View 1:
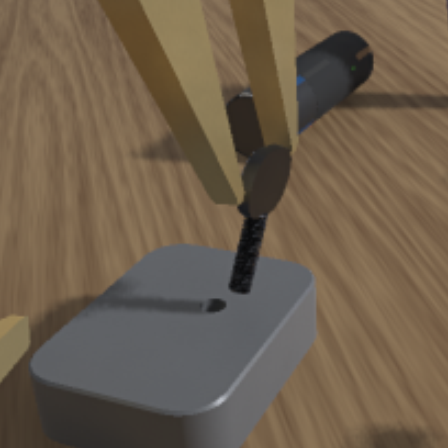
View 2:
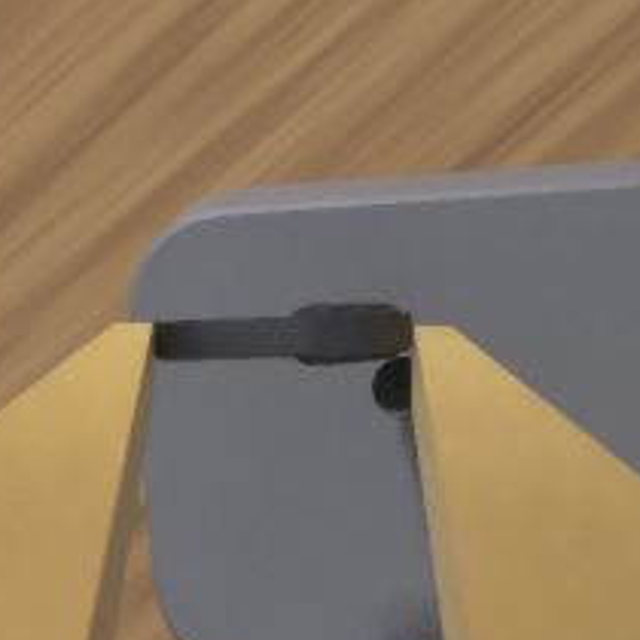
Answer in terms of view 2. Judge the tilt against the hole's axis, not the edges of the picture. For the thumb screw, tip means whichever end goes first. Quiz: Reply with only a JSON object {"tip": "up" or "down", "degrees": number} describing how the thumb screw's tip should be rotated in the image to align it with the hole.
{"tip": "up", "degrees": 9}
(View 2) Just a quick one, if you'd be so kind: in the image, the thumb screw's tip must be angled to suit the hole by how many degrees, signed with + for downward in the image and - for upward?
-9°
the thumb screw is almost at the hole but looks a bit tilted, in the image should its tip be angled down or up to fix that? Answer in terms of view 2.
its tip should be angled up.
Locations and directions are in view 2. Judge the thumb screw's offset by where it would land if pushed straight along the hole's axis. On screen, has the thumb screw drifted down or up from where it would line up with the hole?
Up
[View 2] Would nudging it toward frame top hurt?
Yes
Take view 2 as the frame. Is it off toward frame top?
Yes
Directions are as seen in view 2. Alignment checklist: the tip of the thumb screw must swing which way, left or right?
left
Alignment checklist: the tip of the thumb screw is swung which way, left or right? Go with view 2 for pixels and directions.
right
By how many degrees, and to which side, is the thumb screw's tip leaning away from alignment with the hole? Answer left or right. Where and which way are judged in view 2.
16 degrees, right
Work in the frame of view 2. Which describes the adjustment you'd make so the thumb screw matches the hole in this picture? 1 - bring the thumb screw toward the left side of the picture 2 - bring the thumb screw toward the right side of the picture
2
